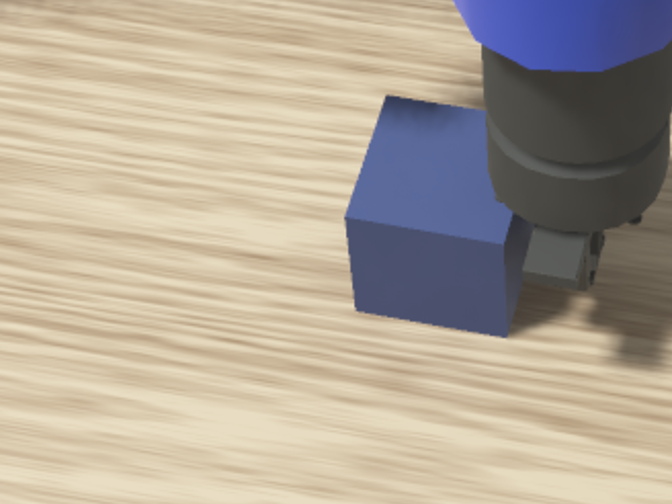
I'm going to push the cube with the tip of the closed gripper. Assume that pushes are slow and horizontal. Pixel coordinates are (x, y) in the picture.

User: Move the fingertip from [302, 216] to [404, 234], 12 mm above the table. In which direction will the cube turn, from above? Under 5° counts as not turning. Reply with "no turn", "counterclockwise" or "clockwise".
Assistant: no turn
